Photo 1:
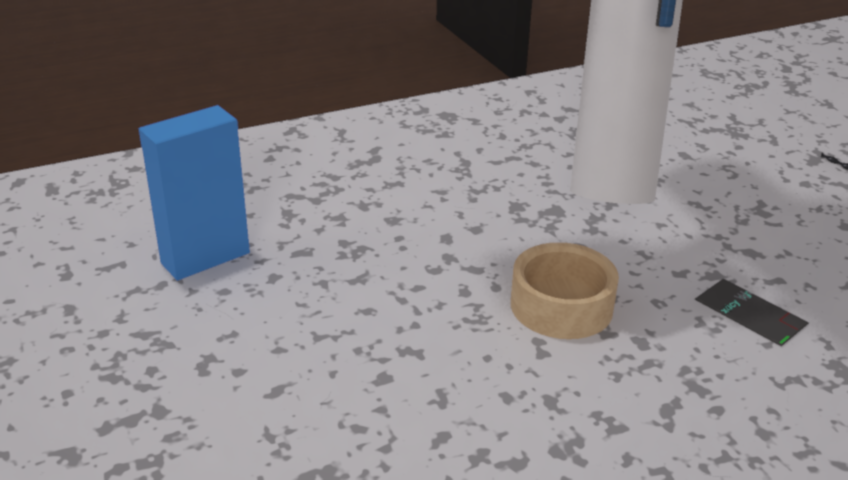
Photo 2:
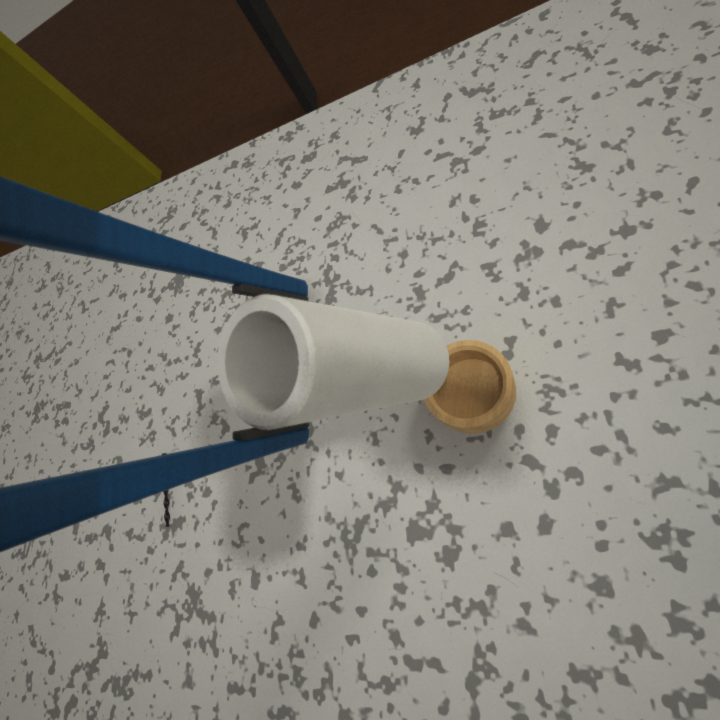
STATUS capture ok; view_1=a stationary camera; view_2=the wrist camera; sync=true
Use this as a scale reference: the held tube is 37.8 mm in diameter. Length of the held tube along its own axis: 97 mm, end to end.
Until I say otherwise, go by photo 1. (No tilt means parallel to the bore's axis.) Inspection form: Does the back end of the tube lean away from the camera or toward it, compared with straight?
The back end leans 19.6° away from the camera.
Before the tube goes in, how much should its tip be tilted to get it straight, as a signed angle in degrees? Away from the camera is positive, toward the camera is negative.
+19.6°
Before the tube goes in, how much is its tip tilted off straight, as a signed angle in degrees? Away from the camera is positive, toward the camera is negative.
-19.6°
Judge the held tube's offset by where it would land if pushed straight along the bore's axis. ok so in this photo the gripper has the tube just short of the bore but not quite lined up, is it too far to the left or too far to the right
too far to the right
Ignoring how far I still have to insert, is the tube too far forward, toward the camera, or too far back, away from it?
It's too far back.
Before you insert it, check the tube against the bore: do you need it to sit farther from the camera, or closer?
Closer
